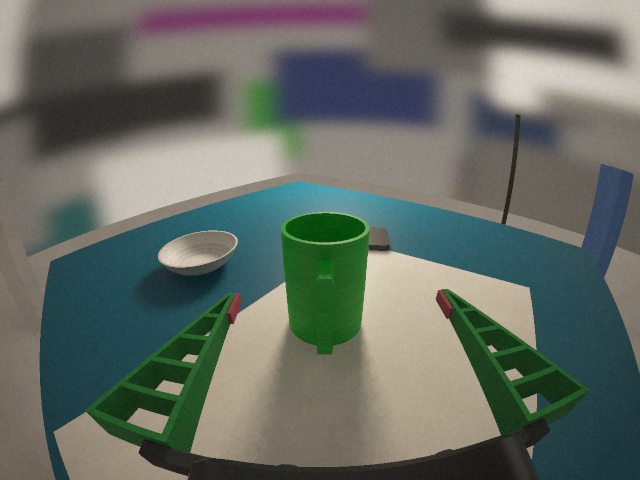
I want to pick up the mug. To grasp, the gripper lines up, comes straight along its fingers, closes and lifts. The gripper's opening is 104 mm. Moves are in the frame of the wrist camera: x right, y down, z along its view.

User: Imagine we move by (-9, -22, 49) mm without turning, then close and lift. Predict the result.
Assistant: The fingers miss it, and close on air.
